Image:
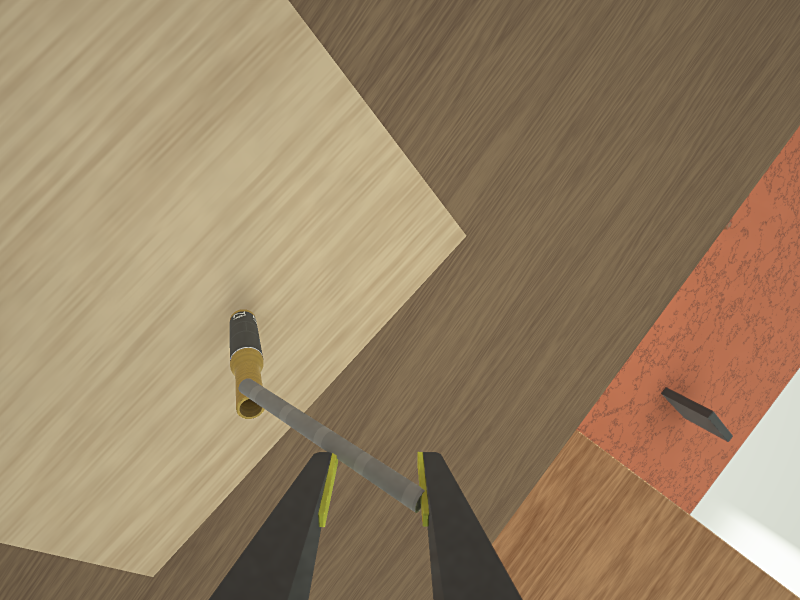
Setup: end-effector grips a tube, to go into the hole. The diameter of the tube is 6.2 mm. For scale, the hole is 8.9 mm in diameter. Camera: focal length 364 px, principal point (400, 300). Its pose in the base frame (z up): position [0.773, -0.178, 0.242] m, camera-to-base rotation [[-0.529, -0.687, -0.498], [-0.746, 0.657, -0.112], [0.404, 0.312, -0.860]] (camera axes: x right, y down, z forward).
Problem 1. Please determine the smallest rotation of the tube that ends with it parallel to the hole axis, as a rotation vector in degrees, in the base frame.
[-22, 21, 0]

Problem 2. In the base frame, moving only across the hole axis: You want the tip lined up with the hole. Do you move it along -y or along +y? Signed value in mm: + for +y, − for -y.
+7.0

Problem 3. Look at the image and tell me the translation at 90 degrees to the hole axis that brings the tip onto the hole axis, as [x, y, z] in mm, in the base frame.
[-10.7, 7.0, 0.0]

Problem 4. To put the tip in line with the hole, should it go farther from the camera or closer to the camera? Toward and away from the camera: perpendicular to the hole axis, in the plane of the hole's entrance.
Farther

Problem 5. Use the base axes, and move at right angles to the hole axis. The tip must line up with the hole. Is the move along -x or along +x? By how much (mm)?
-x, 10.7 mm

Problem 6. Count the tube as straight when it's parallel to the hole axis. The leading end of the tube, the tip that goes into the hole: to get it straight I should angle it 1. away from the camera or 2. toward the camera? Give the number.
1

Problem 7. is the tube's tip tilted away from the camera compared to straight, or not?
no
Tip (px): (245, 385)
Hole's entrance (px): (251, 407)
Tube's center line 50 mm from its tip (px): (336, 445)
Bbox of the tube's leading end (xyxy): [238, 378, 252, 393]
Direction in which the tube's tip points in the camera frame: [-0.81, -0.26, 0.53]
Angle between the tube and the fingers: 53°
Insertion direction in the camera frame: [-0.40, -0.31, 0.86]
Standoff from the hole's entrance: 3.3 mm
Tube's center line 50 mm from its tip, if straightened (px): (253, 478)
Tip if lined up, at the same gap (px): (251, 412)
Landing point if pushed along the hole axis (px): (245, 381)
